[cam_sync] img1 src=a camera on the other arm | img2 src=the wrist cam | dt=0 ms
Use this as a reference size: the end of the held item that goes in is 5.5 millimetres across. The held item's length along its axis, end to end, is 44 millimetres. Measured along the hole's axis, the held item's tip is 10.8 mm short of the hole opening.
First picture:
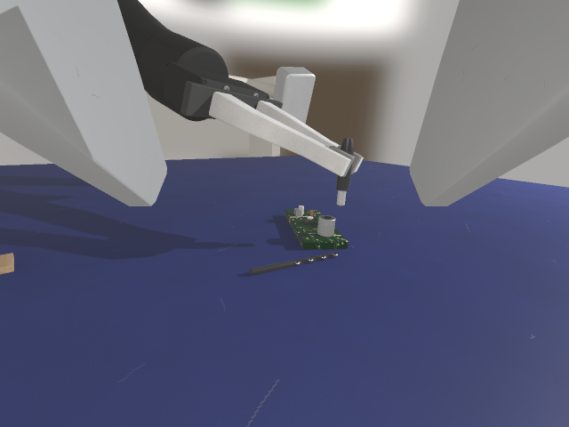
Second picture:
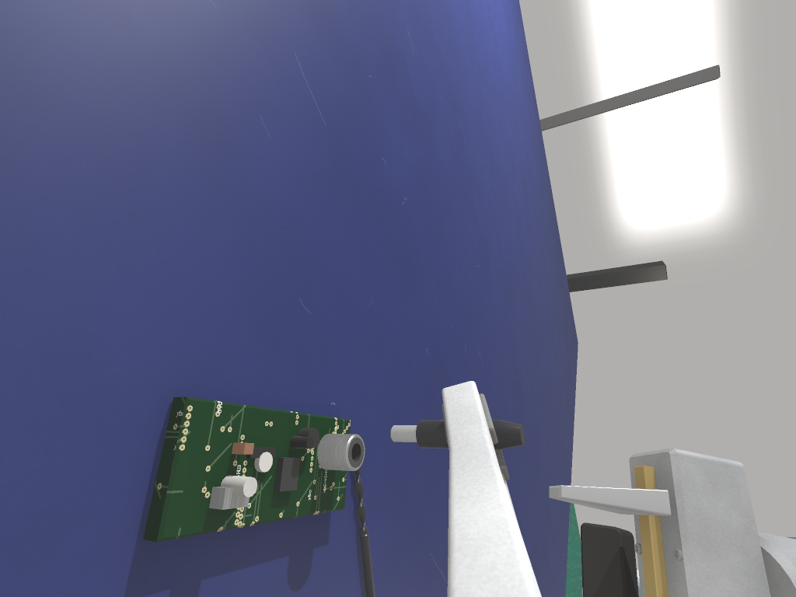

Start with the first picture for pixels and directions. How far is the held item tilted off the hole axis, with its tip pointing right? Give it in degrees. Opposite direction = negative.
0
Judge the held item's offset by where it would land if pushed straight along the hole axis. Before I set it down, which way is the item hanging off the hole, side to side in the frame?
Right
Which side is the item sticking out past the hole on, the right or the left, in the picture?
right
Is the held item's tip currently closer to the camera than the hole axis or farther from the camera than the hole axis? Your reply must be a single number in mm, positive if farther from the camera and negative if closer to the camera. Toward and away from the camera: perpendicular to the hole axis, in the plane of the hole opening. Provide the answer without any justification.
-2.9
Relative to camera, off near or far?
Near
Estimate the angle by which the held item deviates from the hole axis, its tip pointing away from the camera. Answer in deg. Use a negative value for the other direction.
0
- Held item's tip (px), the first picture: [340, 205]
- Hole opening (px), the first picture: [327, 217]
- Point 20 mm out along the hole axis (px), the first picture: [330, 190]
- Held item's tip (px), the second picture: [392, 433]
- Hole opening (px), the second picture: [356, 452]
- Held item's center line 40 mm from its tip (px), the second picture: [508, 434]
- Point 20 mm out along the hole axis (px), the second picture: [408, 454]
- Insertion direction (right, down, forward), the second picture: [-0.89, 0.14, 0.44]
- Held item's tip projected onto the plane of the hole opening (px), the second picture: [366, 433]
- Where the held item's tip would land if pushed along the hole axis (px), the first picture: [338, 220]
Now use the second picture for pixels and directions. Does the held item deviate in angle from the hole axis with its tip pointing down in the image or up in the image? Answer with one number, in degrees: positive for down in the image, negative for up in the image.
0
